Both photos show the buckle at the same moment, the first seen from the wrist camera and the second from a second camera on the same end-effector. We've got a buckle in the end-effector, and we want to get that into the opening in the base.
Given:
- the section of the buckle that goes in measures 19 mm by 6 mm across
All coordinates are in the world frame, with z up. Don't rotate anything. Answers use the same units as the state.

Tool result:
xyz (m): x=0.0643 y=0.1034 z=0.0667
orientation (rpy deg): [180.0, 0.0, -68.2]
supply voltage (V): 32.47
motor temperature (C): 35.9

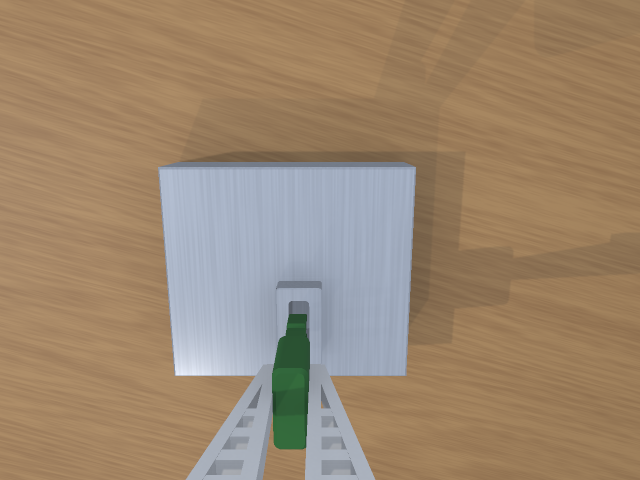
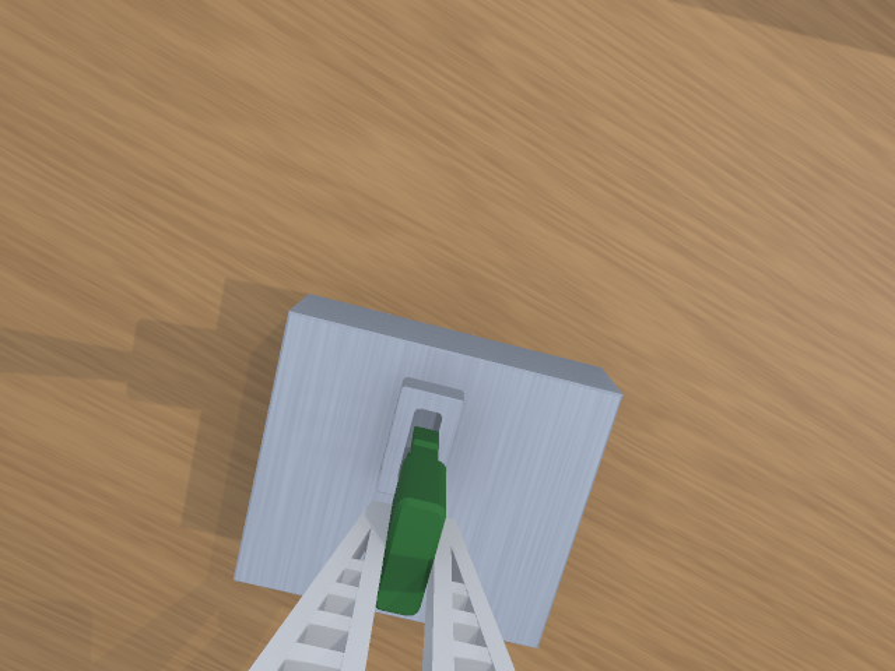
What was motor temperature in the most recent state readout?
35.9 C
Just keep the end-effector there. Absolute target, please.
x=0.0643 y=0.1034 z=0.0667
